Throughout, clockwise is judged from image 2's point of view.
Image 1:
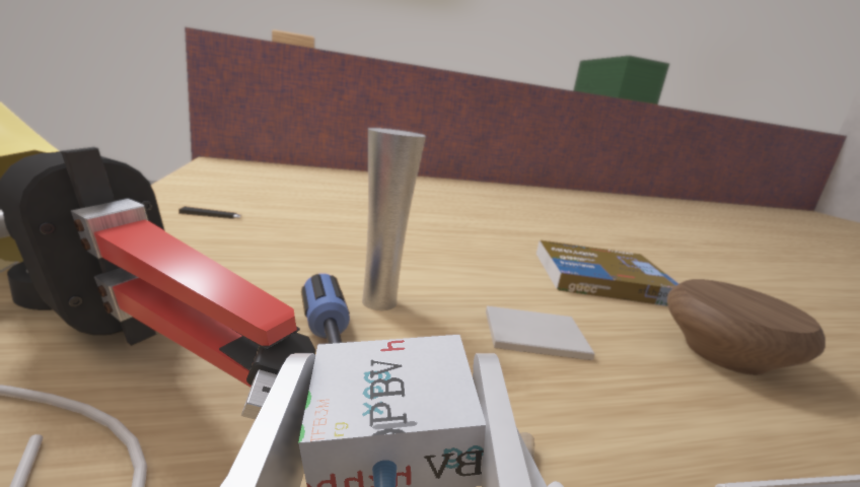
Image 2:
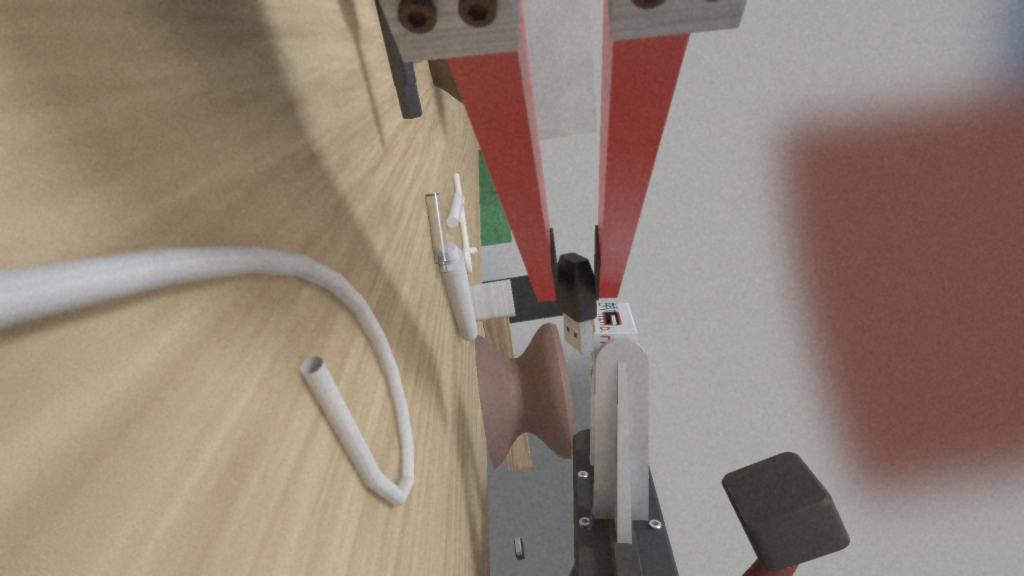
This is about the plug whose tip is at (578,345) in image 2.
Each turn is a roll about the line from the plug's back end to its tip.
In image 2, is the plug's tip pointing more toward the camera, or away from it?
away
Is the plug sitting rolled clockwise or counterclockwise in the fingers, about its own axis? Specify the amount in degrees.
counterclockwise, 27.7°
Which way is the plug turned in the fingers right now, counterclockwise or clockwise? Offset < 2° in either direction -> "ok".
counterclockwise
